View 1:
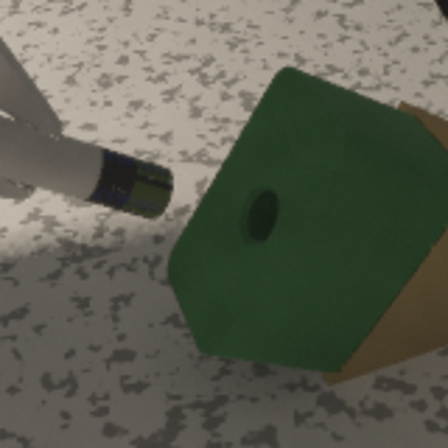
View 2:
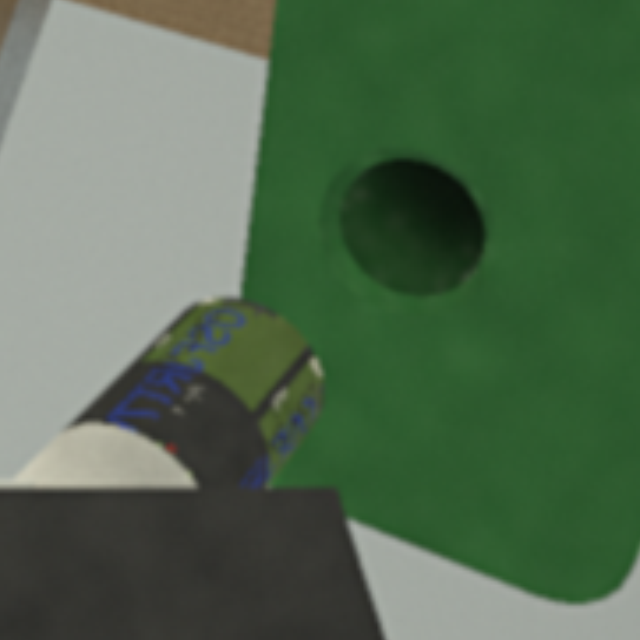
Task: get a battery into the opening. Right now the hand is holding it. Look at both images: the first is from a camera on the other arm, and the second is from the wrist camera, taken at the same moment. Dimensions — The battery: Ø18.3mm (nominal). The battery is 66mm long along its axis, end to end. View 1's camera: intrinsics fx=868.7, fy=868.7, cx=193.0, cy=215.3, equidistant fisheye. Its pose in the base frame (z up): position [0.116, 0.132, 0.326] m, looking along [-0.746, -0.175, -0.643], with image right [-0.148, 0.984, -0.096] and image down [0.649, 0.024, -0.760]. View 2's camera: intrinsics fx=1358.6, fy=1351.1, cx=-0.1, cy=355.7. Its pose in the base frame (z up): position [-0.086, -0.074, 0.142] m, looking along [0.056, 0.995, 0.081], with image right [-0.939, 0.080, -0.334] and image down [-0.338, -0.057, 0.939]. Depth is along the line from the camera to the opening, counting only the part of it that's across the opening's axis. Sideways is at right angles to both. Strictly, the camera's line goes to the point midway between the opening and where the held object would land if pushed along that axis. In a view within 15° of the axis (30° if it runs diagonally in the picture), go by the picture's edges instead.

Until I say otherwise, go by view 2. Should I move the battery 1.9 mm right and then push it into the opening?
Not yet. Swing the battery's back end 3 degrees left, pivoting on its tip. Then make that move, and guide it straight in.
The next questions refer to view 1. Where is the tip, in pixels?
(160, 194)
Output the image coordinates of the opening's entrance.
(258, 215)
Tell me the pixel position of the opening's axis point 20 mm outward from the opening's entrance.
(212, 202)
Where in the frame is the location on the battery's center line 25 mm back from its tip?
(93, 173)
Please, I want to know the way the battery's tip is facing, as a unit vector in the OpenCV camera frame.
[0.85, 0.25, 0.47]
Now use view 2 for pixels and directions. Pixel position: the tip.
(243, 372)
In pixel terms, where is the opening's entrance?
(404, 234)
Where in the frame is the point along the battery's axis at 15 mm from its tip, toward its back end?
(179, 445)
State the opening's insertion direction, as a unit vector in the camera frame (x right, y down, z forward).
[0.58, -0.45, 0.67]
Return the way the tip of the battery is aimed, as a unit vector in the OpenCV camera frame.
[0.54, -0.47, 0.69]
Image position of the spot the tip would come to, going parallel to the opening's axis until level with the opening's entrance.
(393, 224)
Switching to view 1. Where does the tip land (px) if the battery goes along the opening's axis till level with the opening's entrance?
(258, 219)
